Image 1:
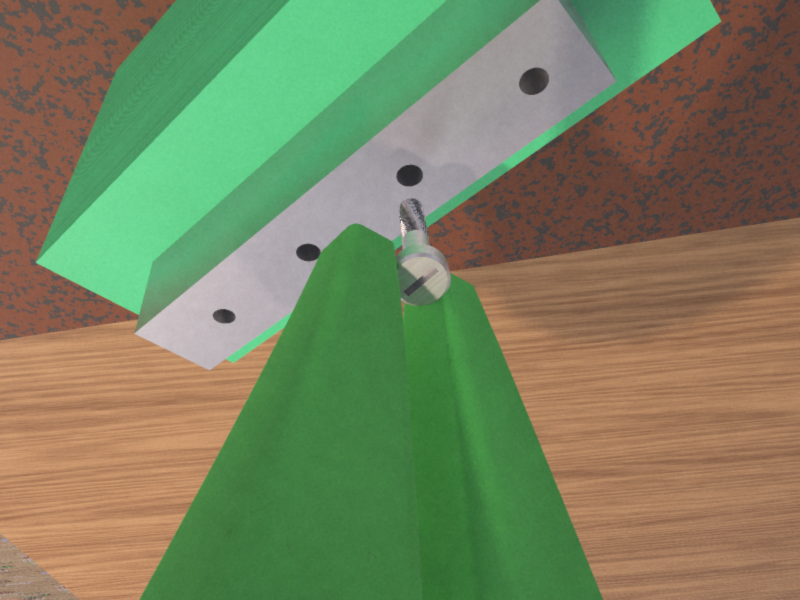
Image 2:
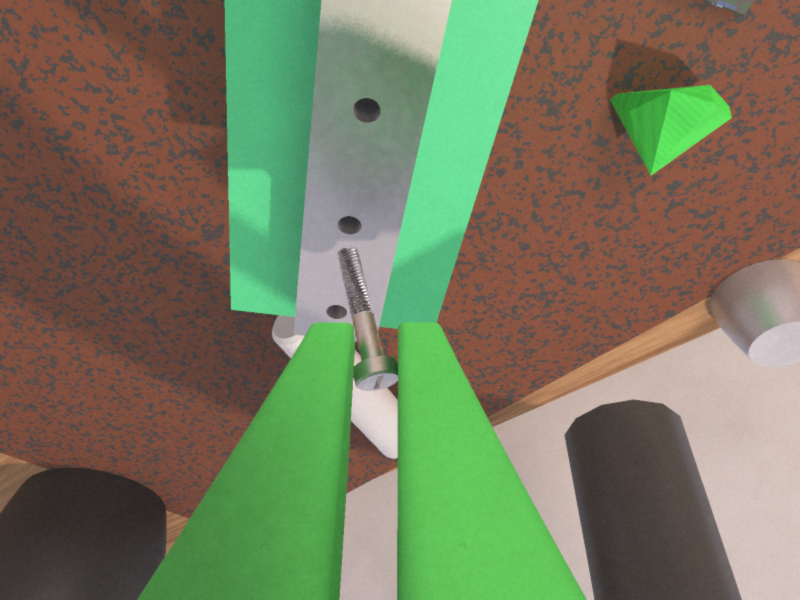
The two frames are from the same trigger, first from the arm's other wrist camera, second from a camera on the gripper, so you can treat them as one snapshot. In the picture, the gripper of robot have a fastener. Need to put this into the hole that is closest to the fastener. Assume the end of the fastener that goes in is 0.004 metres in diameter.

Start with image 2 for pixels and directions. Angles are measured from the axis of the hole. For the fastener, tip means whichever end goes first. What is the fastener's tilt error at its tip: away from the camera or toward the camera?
The tip is off by 12.9° toward the camera.
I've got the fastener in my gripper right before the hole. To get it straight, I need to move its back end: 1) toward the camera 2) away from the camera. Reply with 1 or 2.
1
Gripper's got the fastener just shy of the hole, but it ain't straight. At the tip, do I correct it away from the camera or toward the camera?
Away
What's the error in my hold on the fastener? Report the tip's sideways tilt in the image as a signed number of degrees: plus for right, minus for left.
-15.3°
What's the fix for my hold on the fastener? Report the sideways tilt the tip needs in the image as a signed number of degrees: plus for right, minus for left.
15.3°
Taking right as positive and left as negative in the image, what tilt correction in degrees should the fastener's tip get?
15.3°
